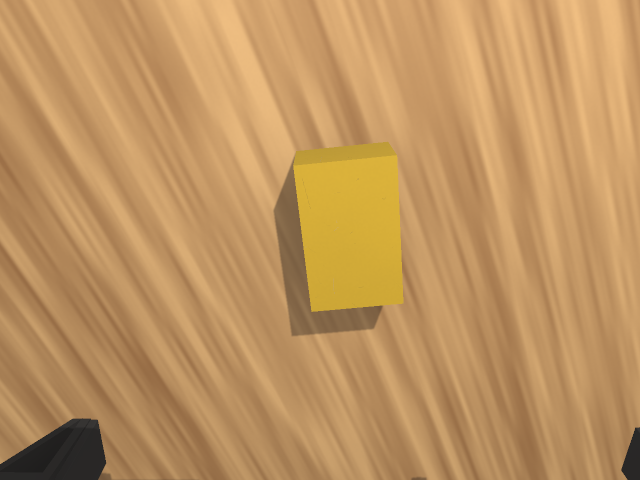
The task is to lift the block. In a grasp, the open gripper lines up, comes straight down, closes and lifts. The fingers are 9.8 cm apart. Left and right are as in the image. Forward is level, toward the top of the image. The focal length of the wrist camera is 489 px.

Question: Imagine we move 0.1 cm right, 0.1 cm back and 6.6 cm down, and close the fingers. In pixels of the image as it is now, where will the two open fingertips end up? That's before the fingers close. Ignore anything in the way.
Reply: [194, 282] and [506, 288]

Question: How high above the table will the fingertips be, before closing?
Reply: 0.8 cm

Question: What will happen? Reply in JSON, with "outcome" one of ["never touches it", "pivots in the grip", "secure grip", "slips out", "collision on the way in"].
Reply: {"outcome": "secure grip"}

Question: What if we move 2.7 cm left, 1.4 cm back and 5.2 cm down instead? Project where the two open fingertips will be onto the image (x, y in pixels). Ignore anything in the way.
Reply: [91, 345] and [422, 350]
